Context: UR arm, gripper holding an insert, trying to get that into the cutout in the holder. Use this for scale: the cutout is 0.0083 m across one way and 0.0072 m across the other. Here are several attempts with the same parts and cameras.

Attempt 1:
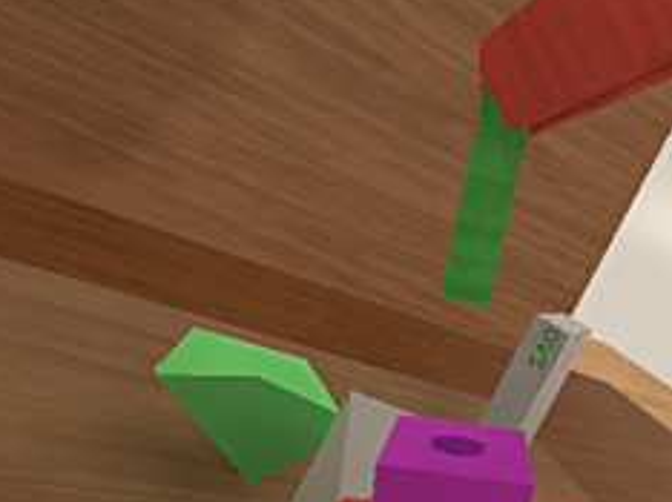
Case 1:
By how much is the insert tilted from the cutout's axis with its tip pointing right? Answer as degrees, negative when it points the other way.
-5
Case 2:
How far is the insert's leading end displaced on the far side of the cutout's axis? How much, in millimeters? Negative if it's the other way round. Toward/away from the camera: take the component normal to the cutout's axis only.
0
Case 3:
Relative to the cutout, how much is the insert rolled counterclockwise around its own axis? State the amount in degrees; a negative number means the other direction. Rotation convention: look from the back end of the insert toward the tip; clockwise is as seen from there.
0
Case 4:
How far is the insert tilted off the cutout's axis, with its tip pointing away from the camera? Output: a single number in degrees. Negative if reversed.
-1
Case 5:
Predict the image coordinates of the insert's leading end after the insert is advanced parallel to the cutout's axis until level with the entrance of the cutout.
(446, 443)
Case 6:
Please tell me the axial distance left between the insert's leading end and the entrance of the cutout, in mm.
20

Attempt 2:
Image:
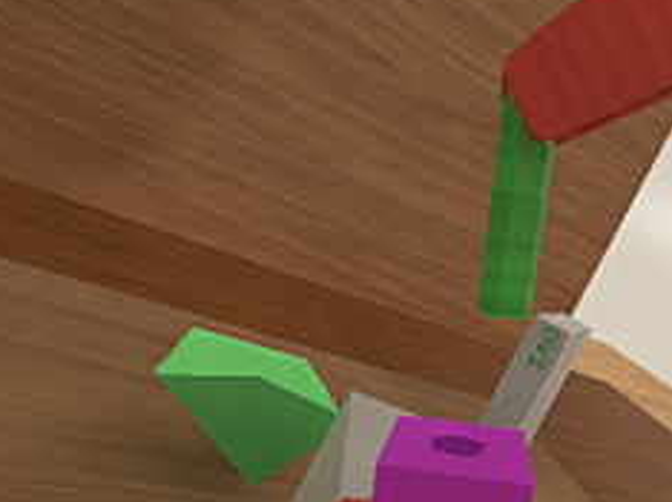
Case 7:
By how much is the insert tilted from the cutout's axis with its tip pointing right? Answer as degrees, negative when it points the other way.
0
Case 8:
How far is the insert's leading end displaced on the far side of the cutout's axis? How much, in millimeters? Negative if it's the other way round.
0
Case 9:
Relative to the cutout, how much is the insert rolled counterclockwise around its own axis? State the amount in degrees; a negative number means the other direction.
-16
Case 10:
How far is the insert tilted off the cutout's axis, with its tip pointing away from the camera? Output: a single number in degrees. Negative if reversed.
0
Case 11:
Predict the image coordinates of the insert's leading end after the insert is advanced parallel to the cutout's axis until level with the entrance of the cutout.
(484, 449)
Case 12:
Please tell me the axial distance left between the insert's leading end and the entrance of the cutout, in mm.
18

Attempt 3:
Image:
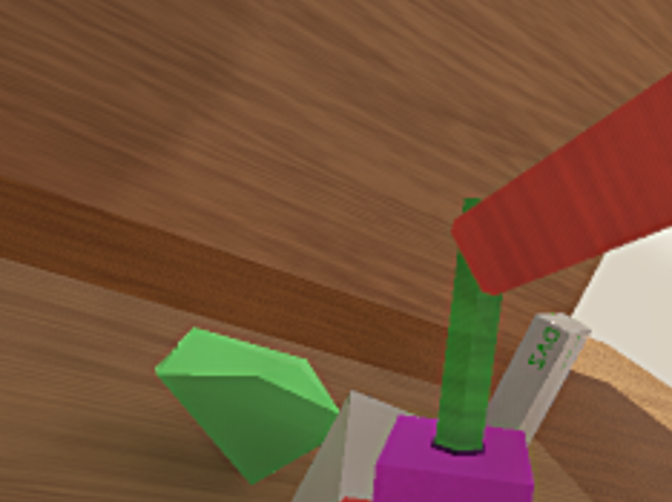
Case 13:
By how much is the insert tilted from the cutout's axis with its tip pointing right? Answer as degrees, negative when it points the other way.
0
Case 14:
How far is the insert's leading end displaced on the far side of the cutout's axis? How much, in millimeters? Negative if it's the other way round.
0
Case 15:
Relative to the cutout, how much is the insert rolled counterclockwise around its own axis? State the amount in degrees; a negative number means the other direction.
0
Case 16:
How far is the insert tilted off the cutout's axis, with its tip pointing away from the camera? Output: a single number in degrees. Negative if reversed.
0
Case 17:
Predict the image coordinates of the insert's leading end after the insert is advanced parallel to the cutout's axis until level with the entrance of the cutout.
(458, 445)
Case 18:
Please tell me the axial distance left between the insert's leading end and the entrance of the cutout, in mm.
1

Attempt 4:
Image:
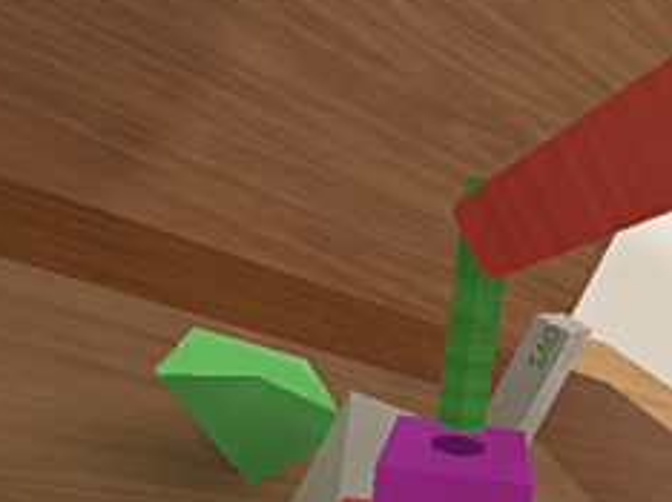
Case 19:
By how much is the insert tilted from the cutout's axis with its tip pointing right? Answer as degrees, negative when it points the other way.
0
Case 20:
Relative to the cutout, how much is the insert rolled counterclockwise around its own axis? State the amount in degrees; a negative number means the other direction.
0
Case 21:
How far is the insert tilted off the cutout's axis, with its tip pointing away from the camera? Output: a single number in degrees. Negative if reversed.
0
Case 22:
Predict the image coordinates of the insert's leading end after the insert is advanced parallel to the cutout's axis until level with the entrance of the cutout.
(457, 445)
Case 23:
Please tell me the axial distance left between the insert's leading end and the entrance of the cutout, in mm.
3

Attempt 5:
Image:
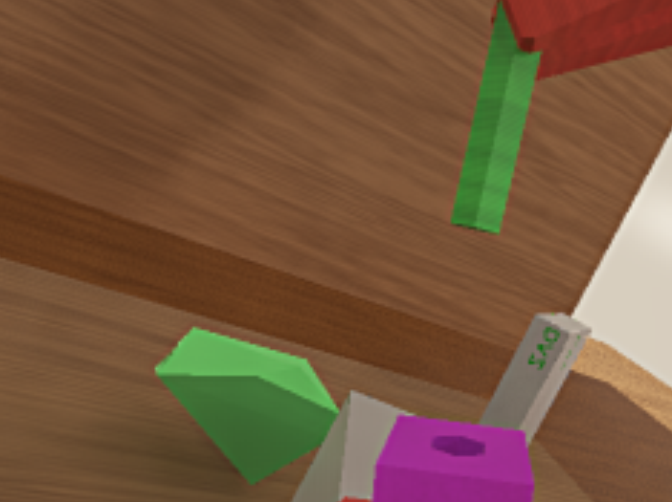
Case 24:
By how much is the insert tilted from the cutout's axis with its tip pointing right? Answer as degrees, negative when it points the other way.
-6
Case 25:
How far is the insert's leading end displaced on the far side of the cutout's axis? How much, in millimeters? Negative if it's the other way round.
1
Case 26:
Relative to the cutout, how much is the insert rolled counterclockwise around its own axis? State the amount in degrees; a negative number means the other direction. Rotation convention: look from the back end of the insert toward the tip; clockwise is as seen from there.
1
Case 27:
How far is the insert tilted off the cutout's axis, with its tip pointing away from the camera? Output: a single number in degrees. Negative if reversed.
-4
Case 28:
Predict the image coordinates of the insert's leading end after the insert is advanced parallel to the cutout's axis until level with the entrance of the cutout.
(448, 441)
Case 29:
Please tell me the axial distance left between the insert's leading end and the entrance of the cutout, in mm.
29

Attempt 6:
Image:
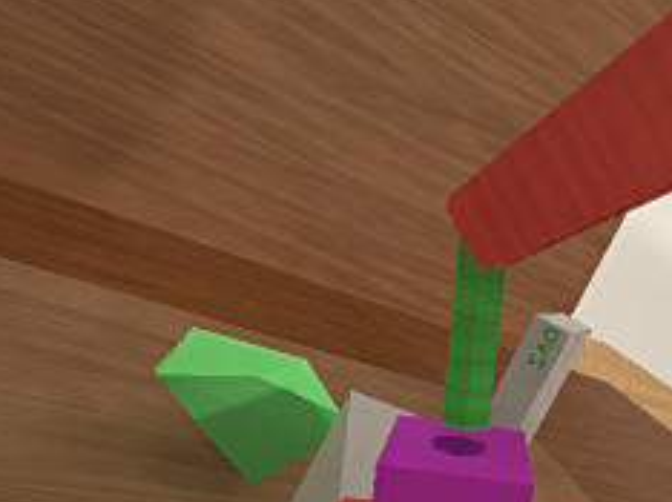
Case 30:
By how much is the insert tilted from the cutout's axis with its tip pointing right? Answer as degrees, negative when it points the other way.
2
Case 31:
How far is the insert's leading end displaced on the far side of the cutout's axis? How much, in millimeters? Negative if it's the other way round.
1
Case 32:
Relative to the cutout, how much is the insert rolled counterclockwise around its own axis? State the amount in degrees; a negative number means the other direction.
1
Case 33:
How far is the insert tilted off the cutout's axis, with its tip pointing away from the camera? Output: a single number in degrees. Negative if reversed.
-4
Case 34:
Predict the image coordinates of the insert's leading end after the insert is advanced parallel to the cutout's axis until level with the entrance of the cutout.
(462, 443)
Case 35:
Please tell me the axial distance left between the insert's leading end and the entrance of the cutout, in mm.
3

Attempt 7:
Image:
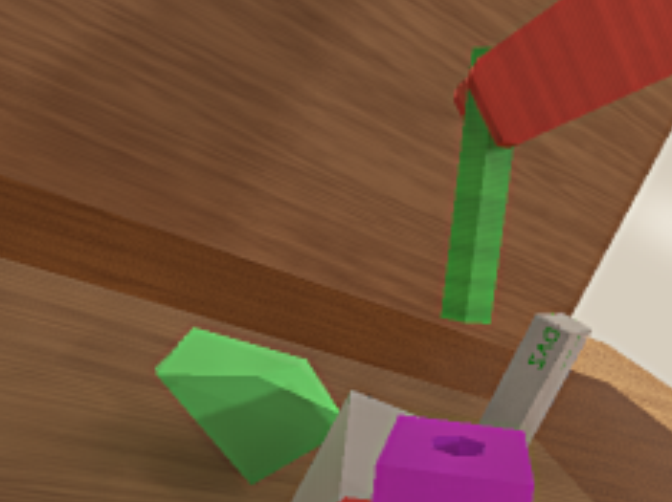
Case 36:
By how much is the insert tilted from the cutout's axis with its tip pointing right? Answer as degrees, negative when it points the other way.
0
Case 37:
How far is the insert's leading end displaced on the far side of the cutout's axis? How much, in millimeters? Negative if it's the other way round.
-1
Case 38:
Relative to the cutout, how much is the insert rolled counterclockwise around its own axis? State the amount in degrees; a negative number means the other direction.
1
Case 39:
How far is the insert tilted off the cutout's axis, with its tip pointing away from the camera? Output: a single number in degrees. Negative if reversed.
0
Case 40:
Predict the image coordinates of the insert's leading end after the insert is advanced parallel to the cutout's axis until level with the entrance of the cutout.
(449, 446)
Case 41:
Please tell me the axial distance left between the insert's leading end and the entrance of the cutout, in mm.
17

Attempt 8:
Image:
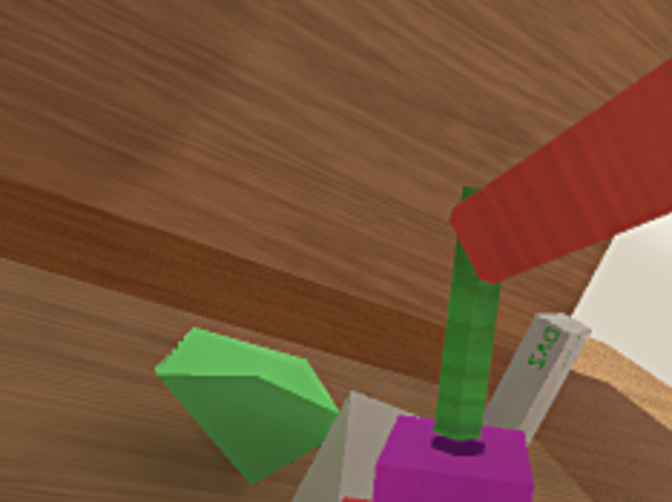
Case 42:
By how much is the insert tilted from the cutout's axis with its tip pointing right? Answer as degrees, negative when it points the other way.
0
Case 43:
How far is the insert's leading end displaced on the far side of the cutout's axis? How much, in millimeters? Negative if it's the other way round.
0
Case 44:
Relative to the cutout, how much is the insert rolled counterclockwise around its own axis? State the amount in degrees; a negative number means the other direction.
0
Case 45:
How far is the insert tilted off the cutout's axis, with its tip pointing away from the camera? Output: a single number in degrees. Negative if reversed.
-1
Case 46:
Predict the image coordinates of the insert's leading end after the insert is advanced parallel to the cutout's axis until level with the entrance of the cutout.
(455, 444)
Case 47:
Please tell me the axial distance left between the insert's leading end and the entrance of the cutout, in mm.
2
